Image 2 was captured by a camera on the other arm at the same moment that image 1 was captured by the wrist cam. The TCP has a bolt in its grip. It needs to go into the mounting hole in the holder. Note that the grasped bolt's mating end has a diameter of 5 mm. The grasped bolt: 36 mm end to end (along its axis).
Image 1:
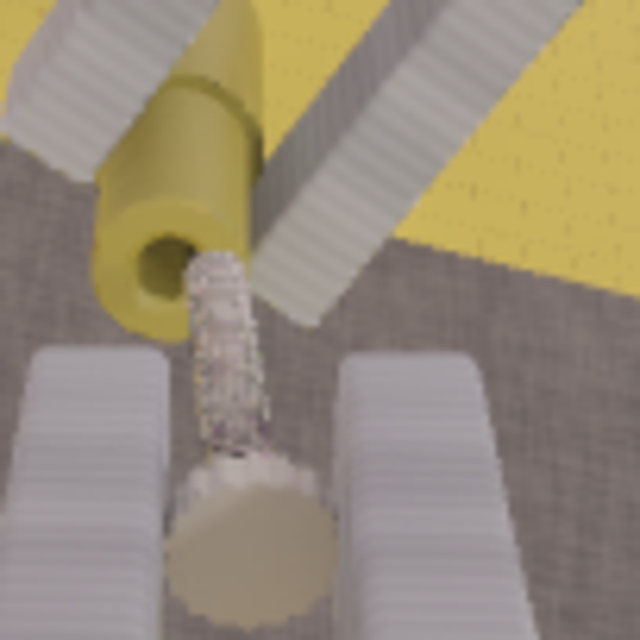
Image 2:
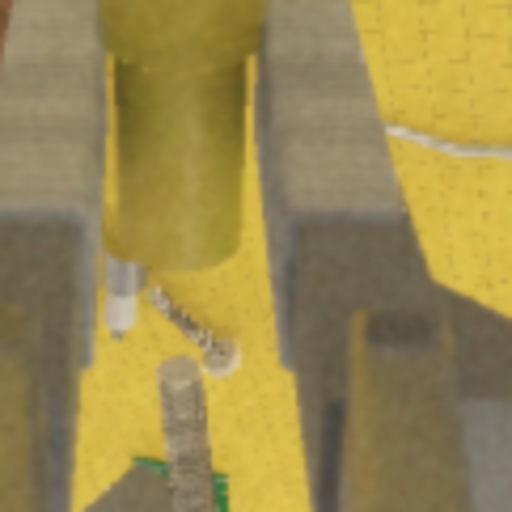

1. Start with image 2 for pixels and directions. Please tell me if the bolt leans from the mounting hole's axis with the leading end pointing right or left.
left
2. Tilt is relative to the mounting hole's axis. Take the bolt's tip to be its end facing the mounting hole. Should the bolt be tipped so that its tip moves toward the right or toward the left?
Its tip should move toward the right.
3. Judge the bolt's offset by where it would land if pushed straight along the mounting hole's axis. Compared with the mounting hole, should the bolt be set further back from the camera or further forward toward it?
Further back
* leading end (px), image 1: [215, 276]
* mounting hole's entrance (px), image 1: [169, 273]
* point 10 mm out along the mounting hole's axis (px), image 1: [166, 328]
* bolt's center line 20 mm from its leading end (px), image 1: [234, 418]
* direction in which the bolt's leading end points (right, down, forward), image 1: [-0.03, -0.59, 0.81]
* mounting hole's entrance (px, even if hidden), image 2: [179, 239]
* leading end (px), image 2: [179, 369]
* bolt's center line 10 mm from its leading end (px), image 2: [187, 440]
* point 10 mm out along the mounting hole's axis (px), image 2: [178, 315]
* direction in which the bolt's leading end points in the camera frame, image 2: [-0.11, -0.87, -0.48]
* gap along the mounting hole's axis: 12.0 mm
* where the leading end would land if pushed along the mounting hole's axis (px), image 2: [180, 276]
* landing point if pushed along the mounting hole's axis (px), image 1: [216, 211]
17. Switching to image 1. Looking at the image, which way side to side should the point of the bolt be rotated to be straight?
Right
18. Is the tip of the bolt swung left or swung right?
It's swung left.
